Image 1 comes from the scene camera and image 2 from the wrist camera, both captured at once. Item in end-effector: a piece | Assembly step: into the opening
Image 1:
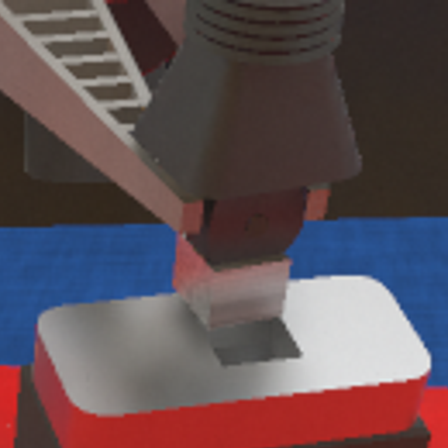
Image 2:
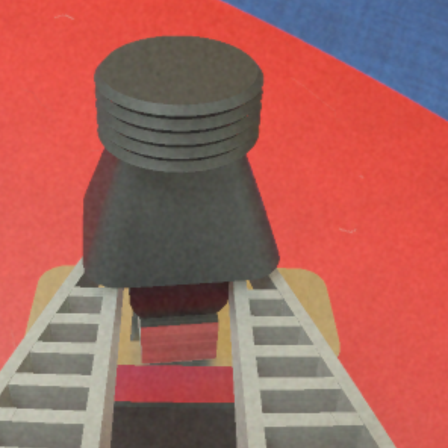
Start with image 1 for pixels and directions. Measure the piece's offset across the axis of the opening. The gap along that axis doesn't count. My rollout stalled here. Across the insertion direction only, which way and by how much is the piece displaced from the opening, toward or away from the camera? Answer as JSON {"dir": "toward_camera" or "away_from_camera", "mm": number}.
{"dir": "away_from_camera", "mm": 5}

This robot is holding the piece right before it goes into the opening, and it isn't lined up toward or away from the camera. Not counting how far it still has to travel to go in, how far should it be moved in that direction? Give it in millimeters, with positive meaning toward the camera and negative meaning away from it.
+5 mm

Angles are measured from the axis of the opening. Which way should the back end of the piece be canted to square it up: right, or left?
It should be canted right.

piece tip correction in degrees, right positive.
-1.9

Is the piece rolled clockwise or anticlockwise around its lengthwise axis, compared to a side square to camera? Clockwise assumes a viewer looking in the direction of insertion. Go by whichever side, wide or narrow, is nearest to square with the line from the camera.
anticlockwise

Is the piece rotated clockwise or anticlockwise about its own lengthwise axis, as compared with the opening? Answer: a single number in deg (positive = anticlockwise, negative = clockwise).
+6.3

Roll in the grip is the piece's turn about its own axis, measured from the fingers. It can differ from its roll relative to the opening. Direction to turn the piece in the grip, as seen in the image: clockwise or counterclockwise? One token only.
clockwise

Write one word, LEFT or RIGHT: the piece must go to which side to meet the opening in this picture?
RIGHT

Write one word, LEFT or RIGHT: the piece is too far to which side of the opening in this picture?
LEFT

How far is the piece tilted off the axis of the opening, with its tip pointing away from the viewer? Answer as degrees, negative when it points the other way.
-4.0

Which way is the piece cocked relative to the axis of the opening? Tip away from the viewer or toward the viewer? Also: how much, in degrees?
toward, 4.0°

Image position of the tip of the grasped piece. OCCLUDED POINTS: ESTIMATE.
(227, 302)

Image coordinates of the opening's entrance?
(248, 335)

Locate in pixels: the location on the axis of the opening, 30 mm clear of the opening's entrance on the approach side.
(278, 164)

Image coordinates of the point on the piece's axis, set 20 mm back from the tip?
(241, 185)

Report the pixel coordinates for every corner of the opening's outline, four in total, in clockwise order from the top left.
(194, 314), (274, 305), (304, 357), (222, 366)

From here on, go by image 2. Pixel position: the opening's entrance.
(167, 316)

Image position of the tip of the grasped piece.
(175, 335)

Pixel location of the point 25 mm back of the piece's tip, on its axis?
(176, 230)

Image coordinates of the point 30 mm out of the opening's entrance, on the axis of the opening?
(167, 182)

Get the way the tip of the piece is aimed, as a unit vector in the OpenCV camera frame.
[-0.01, 0.73, 0.69]

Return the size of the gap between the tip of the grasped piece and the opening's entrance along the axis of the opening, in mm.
2 mm

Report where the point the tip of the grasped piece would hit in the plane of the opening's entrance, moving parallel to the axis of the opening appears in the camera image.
(175, 341)

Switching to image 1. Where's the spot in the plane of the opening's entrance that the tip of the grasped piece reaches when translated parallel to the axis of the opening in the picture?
(225, 311)
